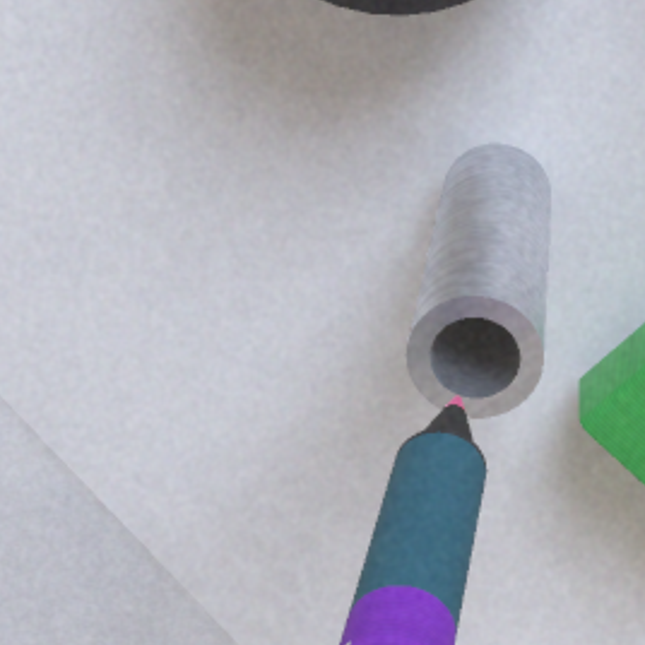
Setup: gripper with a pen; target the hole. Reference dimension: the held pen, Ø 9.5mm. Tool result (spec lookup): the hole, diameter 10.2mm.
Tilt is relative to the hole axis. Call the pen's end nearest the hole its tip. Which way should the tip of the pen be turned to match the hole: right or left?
Left
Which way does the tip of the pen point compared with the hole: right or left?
Right
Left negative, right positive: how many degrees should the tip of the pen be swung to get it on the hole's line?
-2.3°
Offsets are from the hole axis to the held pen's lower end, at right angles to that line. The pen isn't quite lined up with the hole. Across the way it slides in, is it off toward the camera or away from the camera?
away
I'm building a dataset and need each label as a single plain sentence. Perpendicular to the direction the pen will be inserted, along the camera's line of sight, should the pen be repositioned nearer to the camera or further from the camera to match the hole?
It should be repositioned nearer to the camera.
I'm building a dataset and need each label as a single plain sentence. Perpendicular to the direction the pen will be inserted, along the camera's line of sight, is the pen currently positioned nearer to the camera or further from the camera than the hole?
It is positioned further from the camera.
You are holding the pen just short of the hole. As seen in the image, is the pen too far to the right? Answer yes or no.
No
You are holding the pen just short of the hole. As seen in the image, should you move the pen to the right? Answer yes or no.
Yes
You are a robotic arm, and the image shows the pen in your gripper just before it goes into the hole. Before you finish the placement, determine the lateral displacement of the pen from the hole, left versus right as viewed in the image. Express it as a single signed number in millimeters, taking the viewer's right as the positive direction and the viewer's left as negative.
-1 mm
